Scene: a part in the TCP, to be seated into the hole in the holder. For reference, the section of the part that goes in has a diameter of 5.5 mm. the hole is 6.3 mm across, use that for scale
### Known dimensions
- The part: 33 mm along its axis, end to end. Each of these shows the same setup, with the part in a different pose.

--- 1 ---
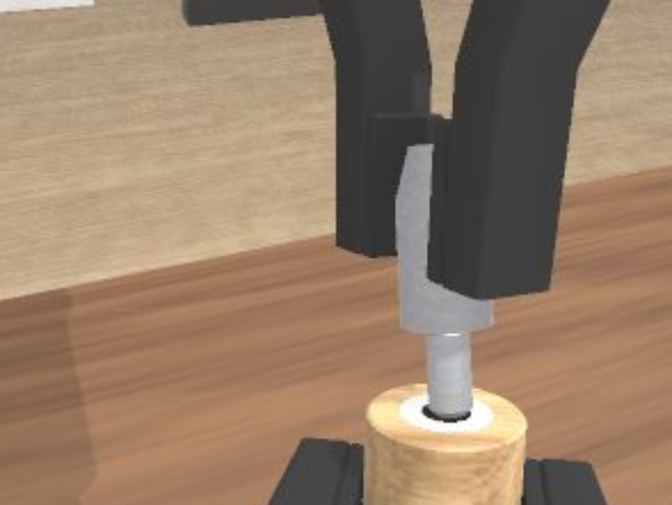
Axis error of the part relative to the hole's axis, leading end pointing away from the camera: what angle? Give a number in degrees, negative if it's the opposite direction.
-7
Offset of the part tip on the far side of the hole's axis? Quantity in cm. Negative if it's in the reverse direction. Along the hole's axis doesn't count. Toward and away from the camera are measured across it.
-0.13
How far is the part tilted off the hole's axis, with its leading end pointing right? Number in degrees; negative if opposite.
6
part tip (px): (451, 413)

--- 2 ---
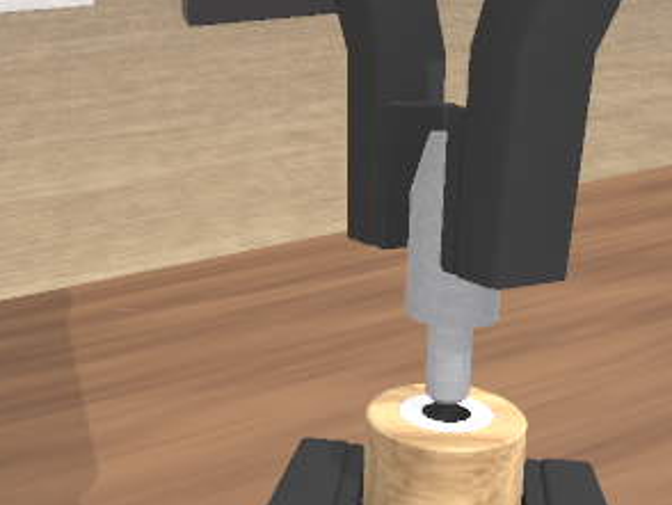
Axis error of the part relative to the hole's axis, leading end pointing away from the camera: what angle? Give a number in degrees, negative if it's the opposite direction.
0
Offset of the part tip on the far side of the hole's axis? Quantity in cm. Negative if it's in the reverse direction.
0.00
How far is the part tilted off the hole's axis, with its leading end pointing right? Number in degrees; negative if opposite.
0
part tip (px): (446, 398)

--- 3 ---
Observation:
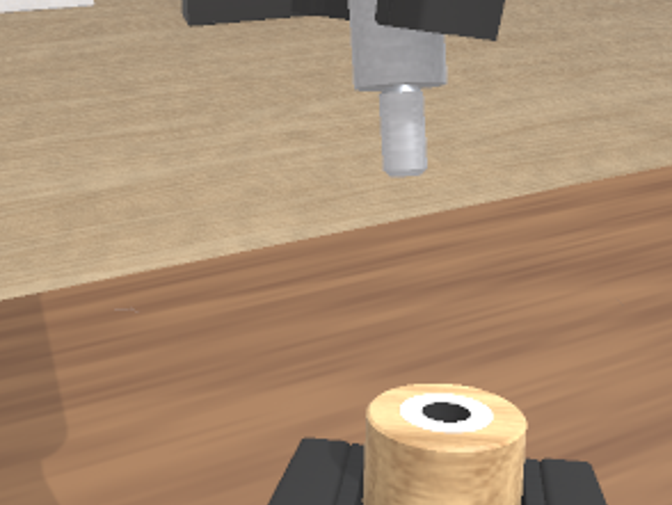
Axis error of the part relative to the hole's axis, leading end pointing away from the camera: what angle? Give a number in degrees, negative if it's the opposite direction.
-4
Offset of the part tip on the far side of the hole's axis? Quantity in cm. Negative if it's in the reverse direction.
0.19
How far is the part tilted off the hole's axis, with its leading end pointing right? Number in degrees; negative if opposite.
6
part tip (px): (405, 175)

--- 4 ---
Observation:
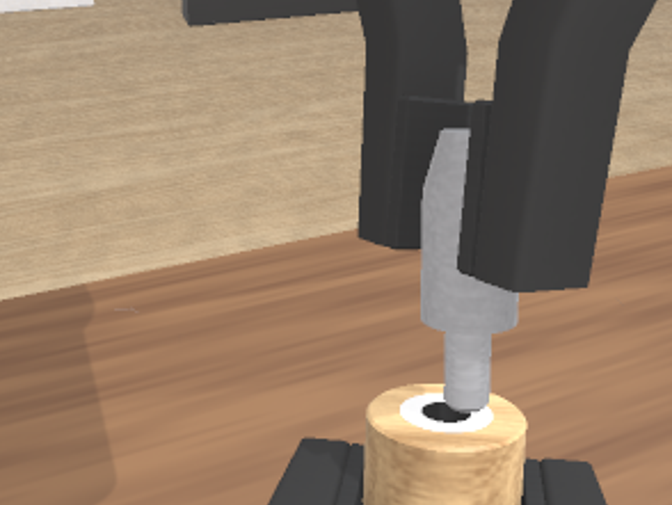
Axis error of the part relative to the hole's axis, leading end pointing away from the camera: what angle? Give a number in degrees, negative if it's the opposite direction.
1
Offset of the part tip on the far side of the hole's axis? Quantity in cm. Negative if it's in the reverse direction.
-0.33
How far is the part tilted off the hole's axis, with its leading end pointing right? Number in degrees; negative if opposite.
2
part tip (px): (466, 406)
